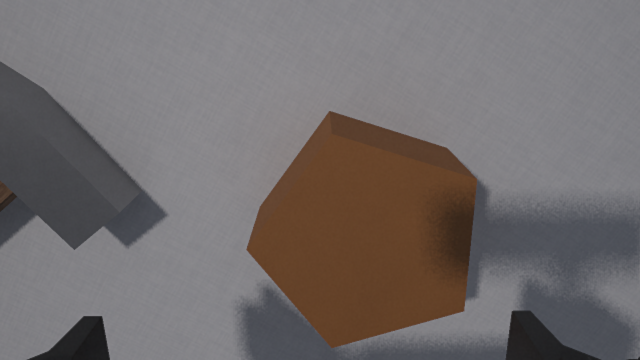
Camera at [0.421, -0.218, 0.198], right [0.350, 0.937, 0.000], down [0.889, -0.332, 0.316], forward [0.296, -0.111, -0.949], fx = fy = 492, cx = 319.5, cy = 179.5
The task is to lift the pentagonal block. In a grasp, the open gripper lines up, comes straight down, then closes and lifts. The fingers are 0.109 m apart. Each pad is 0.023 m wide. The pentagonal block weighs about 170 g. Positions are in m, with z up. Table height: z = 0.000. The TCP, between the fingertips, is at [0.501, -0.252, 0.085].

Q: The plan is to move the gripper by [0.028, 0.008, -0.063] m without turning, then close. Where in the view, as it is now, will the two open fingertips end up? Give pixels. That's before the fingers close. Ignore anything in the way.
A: [221, 301] and [487, 297]

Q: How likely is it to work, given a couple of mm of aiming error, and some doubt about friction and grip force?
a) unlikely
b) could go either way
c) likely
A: c
